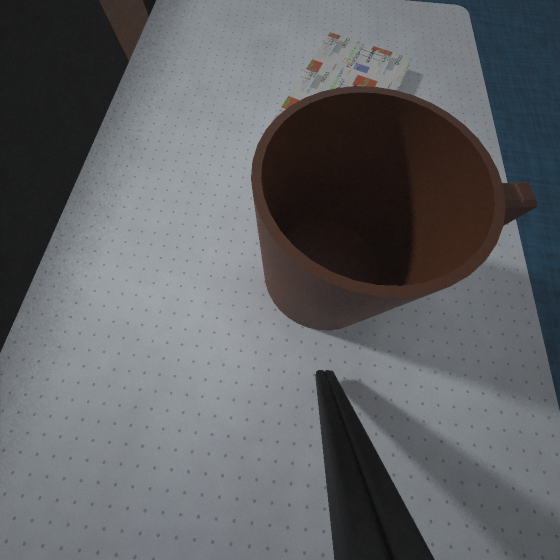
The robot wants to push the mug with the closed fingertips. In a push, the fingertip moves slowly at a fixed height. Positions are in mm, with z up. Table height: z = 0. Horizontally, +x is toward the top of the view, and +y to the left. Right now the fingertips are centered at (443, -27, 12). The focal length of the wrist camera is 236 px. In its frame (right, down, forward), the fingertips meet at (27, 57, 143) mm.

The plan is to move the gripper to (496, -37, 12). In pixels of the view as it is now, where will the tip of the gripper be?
(333, 289)

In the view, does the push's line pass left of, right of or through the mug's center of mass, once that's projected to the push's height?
Through it

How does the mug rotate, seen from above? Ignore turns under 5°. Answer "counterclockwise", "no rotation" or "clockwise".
no rotation
